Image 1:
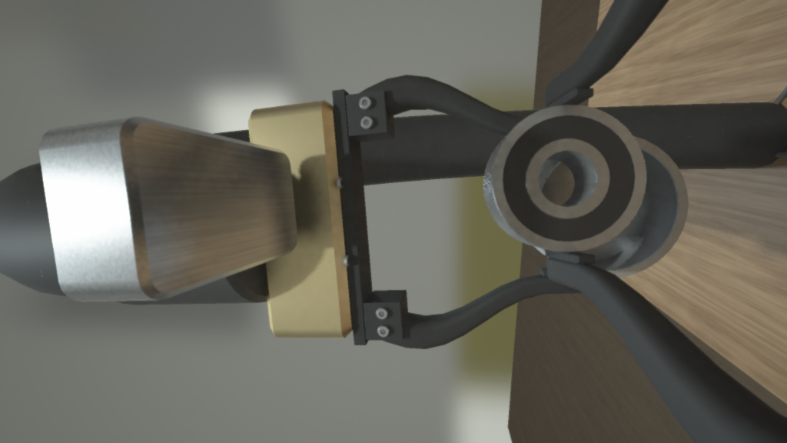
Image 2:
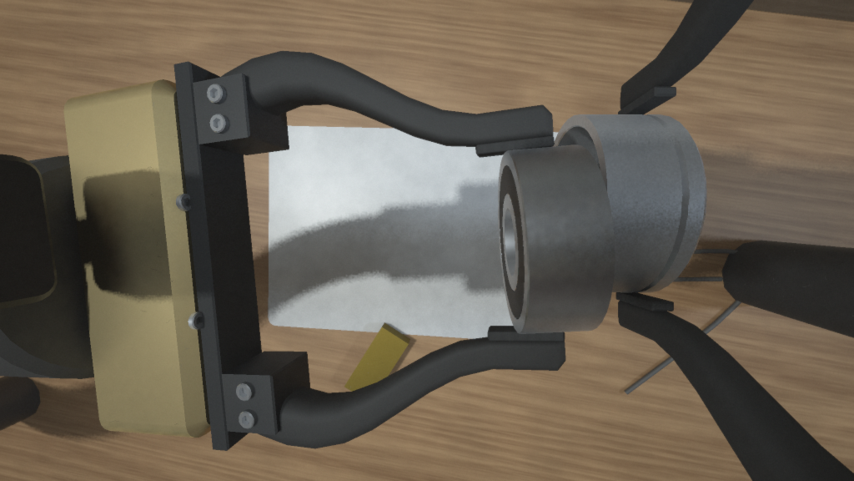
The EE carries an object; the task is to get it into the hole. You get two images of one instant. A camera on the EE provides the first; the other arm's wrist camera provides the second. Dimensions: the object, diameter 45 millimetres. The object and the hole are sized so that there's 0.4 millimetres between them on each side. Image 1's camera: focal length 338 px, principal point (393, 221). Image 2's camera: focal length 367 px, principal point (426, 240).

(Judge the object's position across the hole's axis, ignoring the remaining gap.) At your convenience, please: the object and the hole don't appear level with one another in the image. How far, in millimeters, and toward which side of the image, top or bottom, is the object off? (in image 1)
Toward the top, 7 mm

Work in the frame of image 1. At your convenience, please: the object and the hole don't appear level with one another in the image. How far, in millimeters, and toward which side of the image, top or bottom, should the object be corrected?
Toward the bottom, 7 mm

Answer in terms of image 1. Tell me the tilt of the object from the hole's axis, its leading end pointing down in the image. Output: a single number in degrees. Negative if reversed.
5

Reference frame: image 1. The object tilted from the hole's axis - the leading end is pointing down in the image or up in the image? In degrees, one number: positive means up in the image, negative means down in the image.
-5

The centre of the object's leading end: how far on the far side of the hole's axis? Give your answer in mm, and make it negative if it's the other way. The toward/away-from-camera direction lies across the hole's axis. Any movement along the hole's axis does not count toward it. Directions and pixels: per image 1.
-22

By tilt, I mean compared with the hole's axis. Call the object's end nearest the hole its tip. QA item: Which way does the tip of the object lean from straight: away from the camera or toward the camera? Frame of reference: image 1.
The tip leans 3° toward the camera.

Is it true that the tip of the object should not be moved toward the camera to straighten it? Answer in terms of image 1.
Yes
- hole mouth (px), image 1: (606, 207)
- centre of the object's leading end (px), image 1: (548, 183)
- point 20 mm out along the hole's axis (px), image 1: (636, 211)
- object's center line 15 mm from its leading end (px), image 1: (565, 179)
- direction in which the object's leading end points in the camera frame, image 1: [0.11, -0.01, 0.99]
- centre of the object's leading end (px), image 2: (575, 237)
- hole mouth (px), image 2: (567, 205)
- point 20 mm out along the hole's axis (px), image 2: (501, 204)
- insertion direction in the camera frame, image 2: [1.00, 0.01, -0.02]
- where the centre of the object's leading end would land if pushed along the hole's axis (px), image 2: (596, 238)
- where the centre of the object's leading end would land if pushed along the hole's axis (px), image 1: (544, 184)

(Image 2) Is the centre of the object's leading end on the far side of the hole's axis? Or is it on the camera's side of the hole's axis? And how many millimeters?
camera's side, 21 mm
